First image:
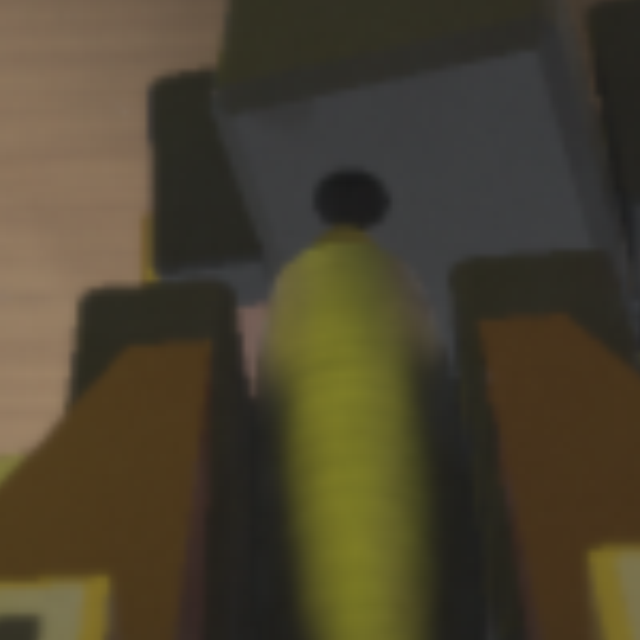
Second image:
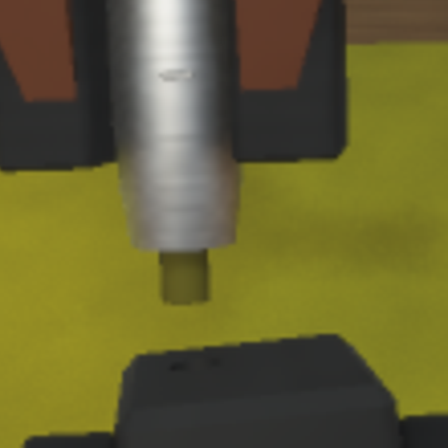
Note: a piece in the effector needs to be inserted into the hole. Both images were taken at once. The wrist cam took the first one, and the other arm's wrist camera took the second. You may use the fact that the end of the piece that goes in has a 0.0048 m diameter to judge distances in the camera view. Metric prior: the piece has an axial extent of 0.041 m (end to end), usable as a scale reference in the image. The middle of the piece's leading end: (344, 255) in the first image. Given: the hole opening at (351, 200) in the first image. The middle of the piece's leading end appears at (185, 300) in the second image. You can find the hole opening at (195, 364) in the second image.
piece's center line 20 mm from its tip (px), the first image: (358, 455)
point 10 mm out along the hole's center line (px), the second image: (184, 264)
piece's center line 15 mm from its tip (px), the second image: (179, 148)
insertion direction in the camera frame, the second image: [0.11, 0.99, 0.10]
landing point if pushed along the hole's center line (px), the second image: (193, 364)
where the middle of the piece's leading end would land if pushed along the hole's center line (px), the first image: (347, 201)

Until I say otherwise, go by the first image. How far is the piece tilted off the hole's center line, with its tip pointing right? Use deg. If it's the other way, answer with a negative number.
-4

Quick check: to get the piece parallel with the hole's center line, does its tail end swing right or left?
left

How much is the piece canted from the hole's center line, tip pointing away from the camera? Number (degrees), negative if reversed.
0
